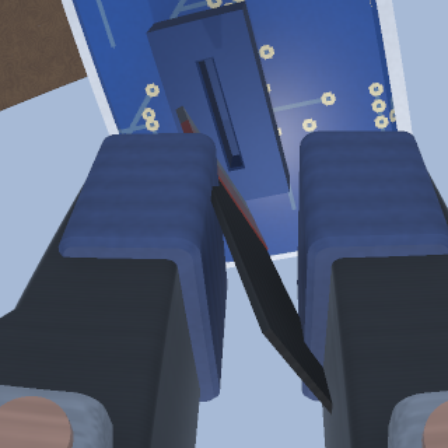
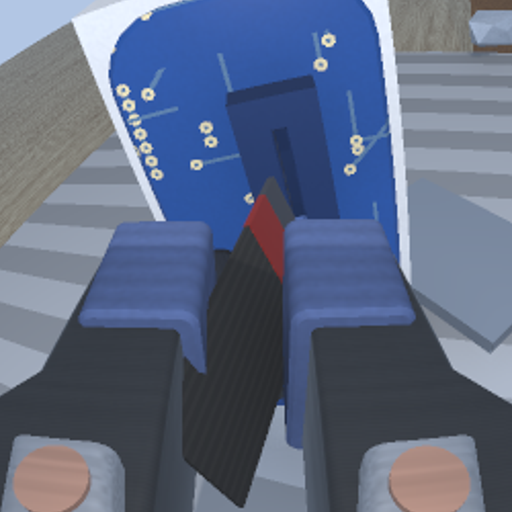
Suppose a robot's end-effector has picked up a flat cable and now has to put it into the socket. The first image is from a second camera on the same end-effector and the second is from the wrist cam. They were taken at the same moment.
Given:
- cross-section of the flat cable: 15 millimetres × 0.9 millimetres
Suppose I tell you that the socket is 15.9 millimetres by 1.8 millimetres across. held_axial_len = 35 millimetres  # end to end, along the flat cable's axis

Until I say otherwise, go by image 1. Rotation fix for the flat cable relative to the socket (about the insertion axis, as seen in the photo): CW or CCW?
CW
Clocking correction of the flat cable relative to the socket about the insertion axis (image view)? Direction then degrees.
CW 13.6 deg
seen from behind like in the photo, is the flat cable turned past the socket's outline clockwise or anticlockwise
anticlockwise
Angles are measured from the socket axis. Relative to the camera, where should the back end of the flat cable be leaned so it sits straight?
Away from the camera
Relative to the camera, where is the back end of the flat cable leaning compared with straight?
Toward the camera
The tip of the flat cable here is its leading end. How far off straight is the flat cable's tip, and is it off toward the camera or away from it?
5.6°, away from the camera
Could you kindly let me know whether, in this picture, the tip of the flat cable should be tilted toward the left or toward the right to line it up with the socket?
The tip should be tilted toward the right.
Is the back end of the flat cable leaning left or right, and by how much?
Right, 16.6°
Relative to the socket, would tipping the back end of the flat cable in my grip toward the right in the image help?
No
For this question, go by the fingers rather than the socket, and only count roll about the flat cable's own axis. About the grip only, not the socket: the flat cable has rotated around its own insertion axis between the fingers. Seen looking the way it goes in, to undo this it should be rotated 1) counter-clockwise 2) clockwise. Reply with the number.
2
